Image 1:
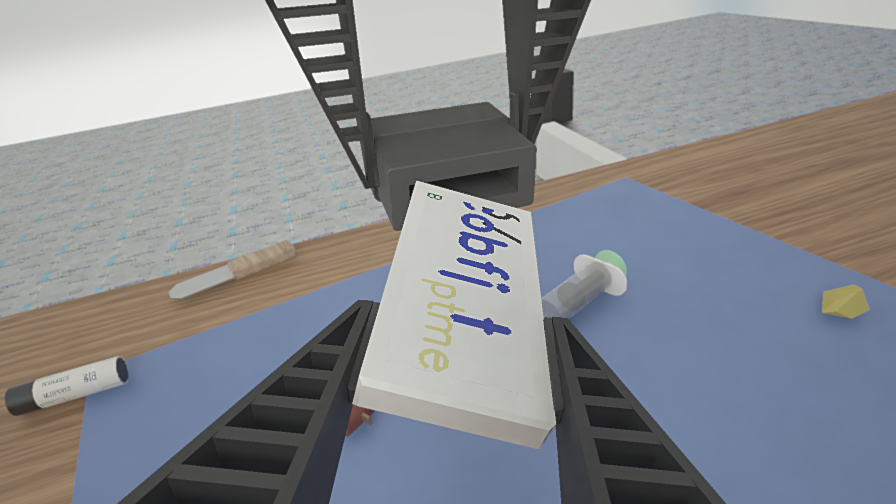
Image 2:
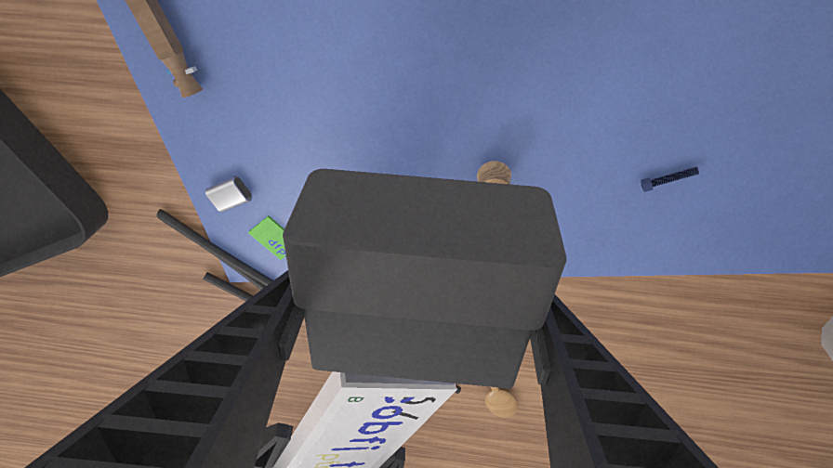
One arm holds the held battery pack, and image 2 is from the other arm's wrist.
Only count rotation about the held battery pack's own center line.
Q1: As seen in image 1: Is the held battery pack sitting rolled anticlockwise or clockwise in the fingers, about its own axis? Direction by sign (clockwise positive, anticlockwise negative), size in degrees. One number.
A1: 12
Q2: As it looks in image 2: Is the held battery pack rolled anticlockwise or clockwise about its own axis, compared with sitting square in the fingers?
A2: Anticlockwise
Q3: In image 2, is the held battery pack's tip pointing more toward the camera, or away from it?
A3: Toward
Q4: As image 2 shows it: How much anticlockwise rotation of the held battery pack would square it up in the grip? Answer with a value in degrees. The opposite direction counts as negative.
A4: -12
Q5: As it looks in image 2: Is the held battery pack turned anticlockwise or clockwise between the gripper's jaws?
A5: Anticlockwise
